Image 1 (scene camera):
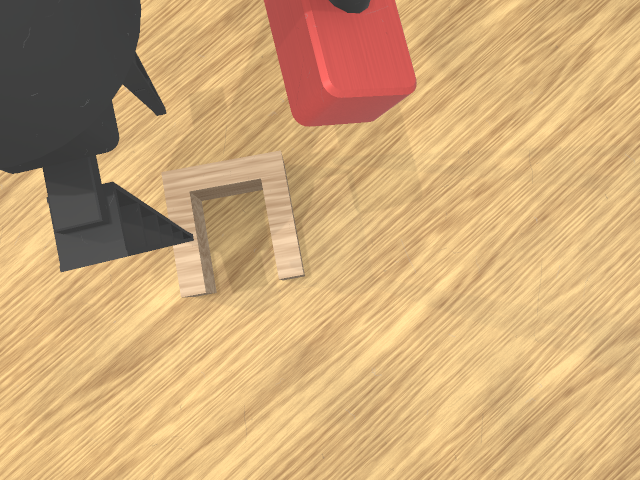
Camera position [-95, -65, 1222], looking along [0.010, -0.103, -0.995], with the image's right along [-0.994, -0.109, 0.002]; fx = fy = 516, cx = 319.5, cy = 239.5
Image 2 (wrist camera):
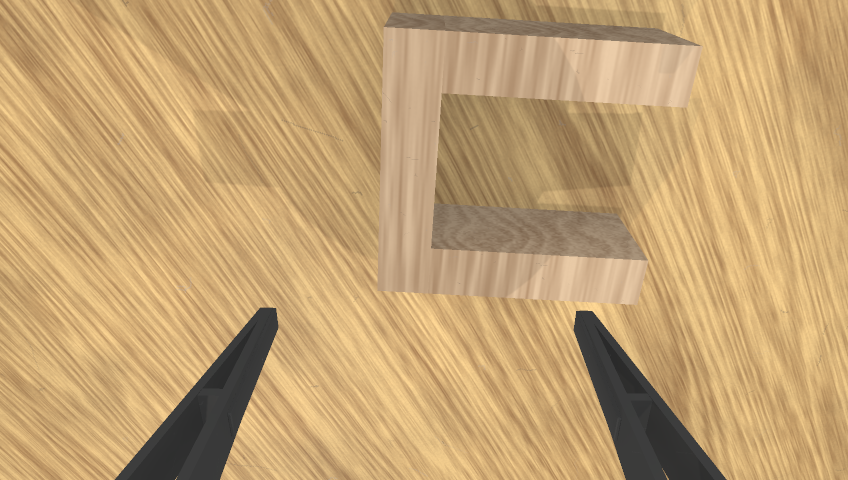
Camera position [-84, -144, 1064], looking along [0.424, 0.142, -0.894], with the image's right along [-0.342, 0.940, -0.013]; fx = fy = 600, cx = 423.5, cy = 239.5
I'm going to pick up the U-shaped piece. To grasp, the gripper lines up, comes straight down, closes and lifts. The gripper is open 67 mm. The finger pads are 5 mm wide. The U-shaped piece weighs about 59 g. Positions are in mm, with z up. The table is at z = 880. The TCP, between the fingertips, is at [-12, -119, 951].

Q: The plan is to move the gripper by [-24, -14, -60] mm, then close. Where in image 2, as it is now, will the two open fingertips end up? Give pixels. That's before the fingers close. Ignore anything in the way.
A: [296, 124] and [524, 126]

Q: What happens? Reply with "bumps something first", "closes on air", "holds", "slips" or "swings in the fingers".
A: holds
